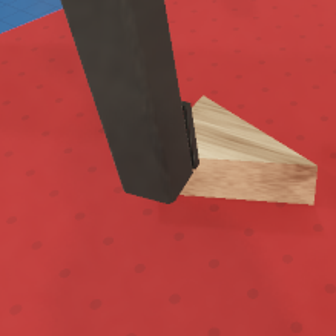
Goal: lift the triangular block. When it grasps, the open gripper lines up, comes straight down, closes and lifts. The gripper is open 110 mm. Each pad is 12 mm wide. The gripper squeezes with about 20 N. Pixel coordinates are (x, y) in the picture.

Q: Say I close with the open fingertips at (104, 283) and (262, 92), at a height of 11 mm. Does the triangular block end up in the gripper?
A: Yes
